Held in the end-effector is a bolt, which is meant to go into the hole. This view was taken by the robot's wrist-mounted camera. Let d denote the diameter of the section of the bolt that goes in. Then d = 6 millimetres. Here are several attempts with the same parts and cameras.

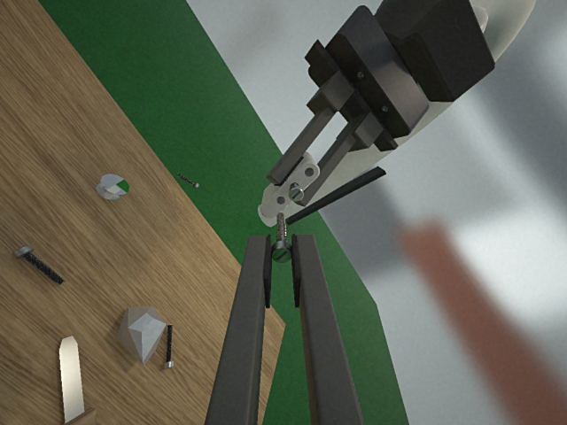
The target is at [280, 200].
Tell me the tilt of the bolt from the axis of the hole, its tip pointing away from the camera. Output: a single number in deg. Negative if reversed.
0.0
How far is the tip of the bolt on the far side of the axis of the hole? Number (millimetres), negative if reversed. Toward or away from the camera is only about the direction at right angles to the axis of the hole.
0.0
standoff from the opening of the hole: 26.6 mm

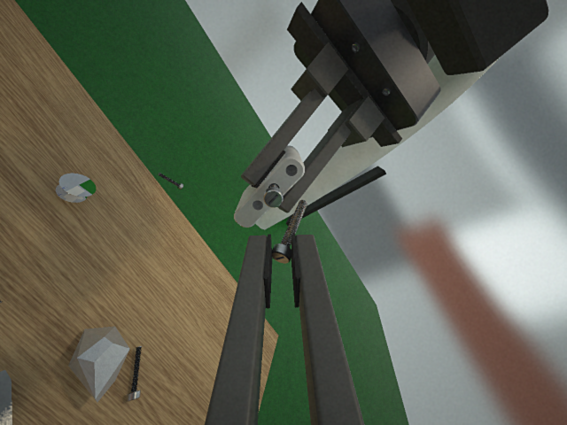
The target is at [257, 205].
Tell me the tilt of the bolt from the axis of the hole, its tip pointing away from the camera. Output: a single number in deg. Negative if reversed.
-22.1
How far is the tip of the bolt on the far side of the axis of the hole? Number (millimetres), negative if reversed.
-2.4
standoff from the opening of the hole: 1.5 mm

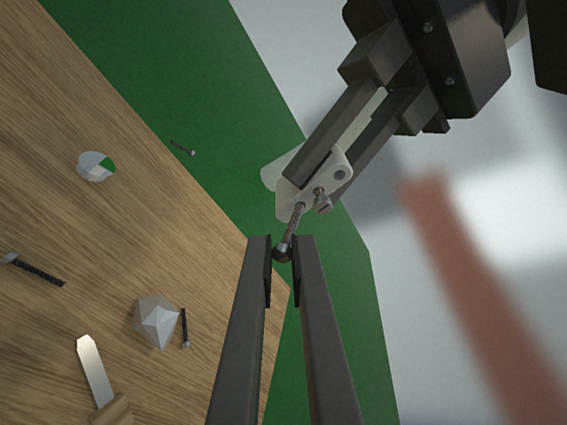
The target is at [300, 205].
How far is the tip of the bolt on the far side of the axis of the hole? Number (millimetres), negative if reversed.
-0.1
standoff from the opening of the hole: 1.5 mm

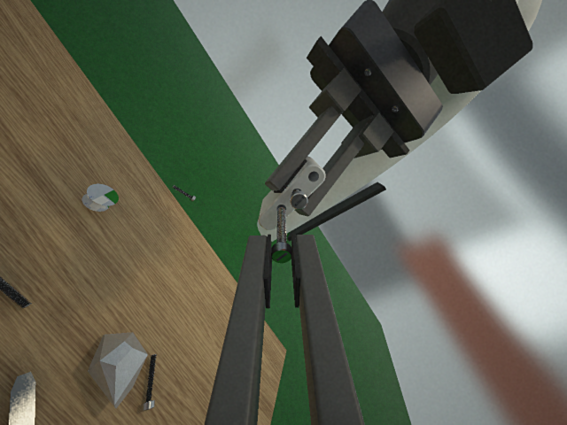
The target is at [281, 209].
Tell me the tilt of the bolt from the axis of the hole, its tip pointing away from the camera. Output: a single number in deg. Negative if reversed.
-11.9
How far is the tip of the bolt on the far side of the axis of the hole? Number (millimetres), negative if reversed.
-1.4
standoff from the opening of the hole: 5.6 mm

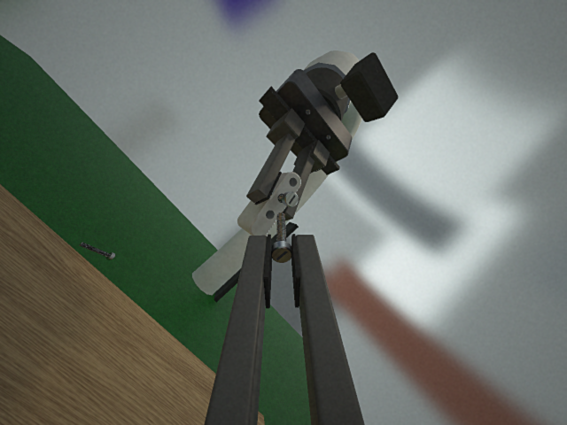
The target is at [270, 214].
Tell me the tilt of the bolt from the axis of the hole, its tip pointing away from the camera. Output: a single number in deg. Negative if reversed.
17.0
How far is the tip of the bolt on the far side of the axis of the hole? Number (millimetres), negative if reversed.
1.0
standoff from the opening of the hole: 16.6 mm

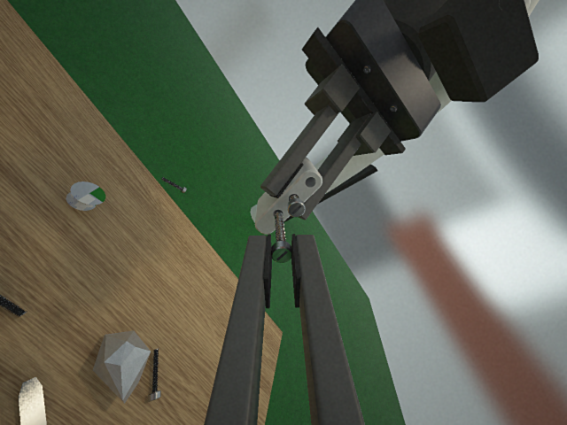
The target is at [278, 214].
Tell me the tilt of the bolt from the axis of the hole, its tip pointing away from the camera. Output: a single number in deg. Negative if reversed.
0.0
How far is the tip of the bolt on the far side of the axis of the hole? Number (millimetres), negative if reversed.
-0.5
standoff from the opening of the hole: 2.8 mm

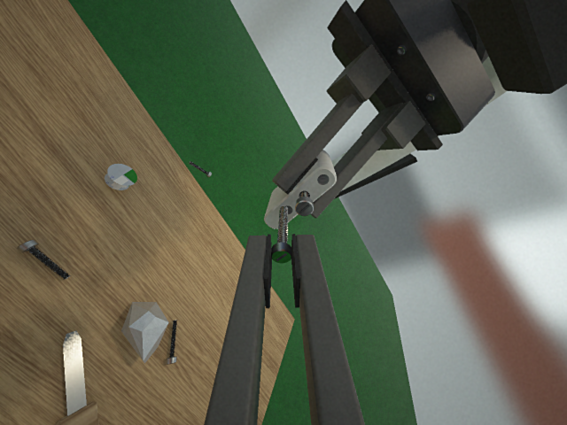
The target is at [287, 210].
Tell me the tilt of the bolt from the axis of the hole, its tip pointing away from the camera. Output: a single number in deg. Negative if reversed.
-4.0
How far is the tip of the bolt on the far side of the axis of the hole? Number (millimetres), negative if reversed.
-0.9
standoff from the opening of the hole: 0.4 mm

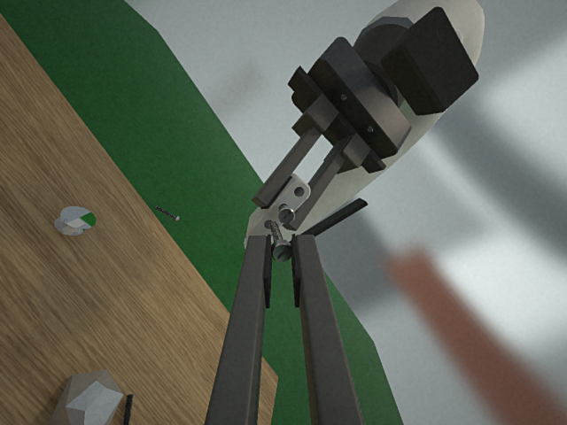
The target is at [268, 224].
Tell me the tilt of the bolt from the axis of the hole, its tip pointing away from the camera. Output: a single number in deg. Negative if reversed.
1.3
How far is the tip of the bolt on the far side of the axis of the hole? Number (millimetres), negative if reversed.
-0.2
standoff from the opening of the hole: 2.0 mm
